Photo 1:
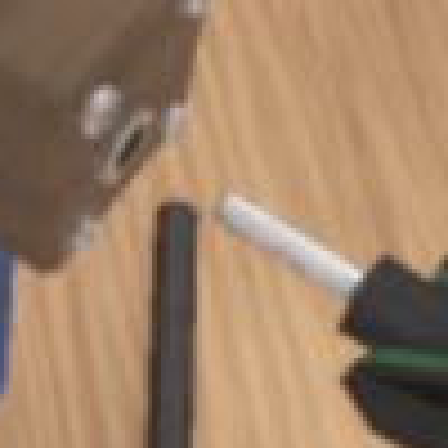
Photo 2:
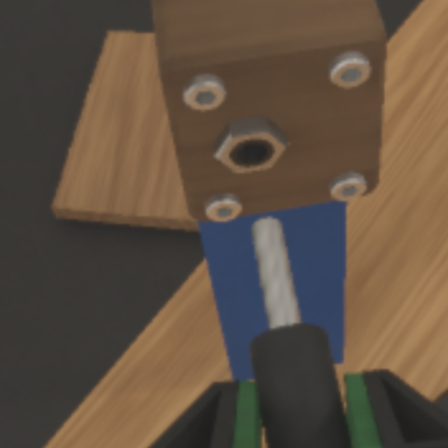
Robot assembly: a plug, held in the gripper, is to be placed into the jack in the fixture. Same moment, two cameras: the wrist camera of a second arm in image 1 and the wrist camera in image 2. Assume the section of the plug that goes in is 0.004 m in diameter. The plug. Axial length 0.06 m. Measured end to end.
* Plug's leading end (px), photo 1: (219, 203)
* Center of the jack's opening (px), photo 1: (130, 148)
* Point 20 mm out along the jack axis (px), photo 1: (282, 242)
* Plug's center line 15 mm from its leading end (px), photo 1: (336, 276)
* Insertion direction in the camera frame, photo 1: [-0.82, -0.50, 0.27]
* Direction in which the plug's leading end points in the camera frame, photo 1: [-0.82, -0.50, 0.28]
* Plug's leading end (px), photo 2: (265, 223)
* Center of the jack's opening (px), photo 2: (251, 153)
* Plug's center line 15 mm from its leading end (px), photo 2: (284, 321)
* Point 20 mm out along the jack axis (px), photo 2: (275, 275)
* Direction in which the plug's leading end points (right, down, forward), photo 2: [-0.19, -0.74, 0.65]
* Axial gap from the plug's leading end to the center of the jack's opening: 11.9 mm
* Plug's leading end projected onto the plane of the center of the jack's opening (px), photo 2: (252, 153)
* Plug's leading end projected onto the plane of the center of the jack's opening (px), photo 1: (130, 148)
